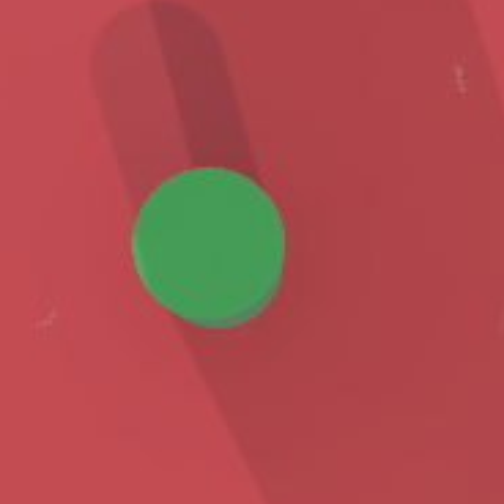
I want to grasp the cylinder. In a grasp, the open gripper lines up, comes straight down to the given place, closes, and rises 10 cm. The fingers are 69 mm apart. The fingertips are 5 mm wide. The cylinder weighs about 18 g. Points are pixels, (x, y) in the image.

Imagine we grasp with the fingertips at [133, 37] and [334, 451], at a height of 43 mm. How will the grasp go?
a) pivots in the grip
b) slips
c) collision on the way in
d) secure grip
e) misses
d
